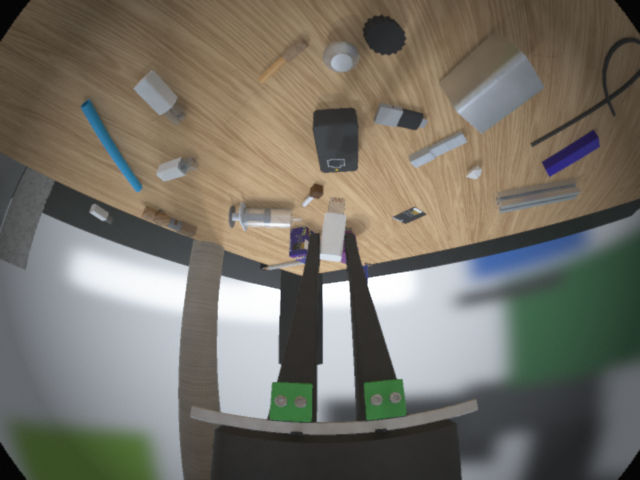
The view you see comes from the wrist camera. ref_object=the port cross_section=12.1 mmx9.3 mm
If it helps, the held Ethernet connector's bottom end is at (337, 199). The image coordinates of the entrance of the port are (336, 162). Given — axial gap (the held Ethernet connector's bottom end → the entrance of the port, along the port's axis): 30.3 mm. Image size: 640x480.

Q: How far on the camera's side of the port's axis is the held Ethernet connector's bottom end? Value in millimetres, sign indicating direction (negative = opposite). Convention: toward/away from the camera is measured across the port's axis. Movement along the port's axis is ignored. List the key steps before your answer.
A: Tip at (337, 199), port at (336, 162)
Gap along the axis ≈ 30.3 mm
Pushed straight in, it lands at (336, 168)
Its miss has a component of 5.6 px farther from the camera
Scale that way ≈ 0.79 px/mm
Offset = 5.6 / 0.79 = 7.1 mm
So: -7.1
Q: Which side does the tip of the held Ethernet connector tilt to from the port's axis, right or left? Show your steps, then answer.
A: Tip at (337, 199)
30 mm back along its center line: (332, 236)
If it were straight, that would be at (338, 236)
The difference has a component of 5.7 px left
At about 1.44 px/mm, that's 5.7 / 1.44 = 4.0 mm
Its tail end leans asin(4.0 / 30) = 8° that way, so its tip points right
So: Right
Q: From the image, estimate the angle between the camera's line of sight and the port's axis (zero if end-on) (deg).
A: 49°
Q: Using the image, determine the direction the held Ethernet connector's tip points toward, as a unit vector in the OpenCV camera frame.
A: [0.13, -0.92, 0.36]
